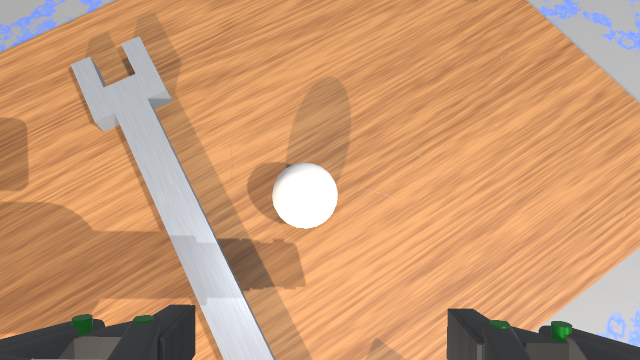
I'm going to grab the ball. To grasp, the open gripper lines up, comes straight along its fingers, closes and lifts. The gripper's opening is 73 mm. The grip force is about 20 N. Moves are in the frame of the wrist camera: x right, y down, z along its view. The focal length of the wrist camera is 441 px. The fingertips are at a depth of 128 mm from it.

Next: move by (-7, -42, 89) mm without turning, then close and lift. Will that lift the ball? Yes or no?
Yes

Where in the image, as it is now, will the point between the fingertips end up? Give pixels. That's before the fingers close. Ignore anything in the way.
(306, 184)

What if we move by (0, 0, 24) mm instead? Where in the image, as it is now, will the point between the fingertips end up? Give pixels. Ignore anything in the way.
(320, 307)

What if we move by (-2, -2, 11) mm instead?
(313, 314)

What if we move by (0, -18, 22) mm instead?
(320, 256)

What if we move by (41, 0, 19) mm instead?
(443, 312)
